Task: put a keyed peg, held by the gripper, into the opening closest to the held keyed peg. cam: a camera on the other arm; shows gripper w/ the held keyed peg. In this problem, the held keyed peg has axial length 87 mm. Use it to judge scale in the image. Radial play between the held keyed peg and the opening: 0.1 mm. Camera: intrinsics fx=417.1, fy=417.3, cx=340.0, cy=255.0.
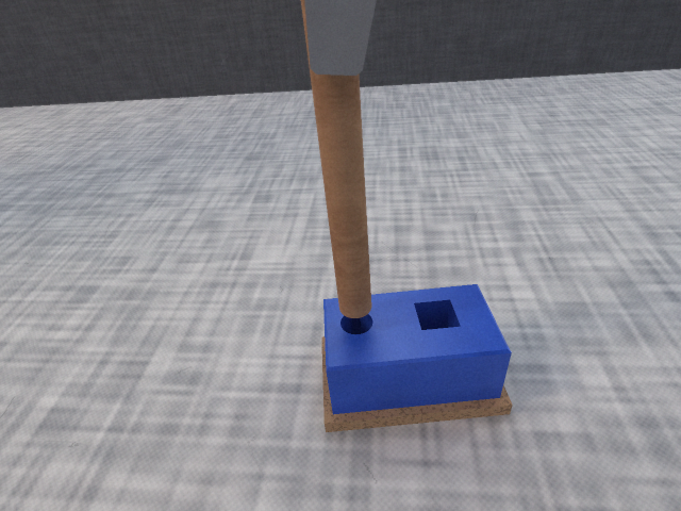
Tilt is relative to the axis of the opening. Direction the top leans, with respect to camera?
Toward the camera.
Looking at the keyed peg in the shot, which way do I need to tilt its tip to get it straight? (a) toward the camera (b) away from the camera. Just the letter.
a
